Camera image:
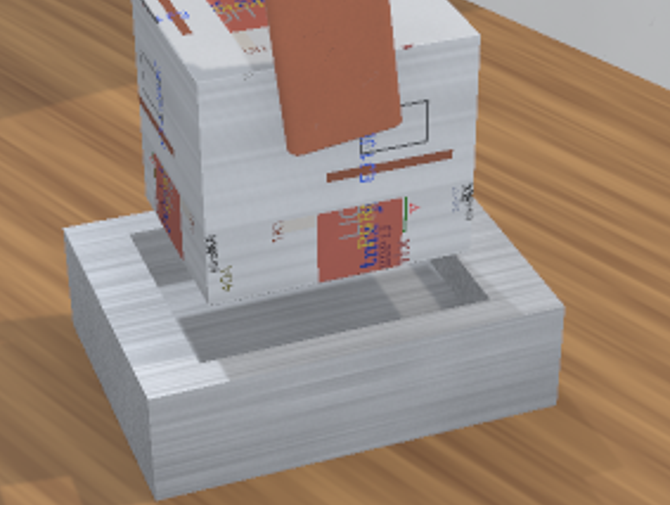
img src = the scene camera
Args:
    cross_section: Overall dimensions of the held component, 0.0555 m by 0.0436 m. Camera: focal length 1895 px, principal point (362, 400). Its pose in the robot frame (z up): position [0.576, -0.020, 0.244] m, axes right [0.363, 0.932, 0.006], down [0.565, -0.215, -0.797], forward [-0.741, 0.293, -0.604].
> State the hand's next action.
It's lined up and straight, so slide it straight in.
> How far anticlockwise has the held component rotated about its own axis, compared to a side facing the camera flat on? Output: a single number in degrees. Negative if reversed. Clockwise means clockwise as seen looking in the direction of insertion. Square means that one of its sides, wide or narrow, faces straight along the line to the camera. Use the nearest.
19
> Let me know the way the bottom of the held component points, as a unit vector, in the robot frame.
[0.00, 0.00, -1.00]
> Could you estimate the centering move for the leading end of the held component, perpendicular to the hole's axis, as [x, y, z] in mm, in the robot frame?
[0.0, 0.0, 0.0]
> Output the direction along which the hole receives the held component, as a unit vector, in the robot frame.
[0.00, 0.00, -1.00]
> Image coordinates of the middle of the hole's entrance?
(305, 266)
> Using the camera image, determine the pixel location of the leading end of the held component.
(304, 224)
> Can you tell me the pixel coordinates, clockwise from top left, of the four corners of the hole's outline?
(129, 234), (397, 181), (490, 299), (199, 363)
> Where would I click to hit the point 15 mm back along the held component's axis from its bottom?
(303, 161)
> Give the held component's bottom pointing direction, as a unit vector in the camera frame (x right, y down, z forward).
[-0.01, 0.80, 0.60]
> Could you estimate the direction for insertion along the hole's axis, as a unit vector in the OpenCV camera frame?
[-0.01, 0.80, 0.60]
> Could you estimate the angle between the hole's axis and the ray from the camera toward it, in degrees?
57 degrees
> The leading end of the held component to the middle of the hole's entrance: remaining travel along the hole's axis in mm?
10 mm
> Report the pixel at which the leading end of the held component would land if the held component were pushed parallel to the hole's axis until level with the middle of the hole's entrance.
(305, 266)
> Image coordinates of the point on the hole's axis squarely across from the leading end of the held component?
(304, 224)
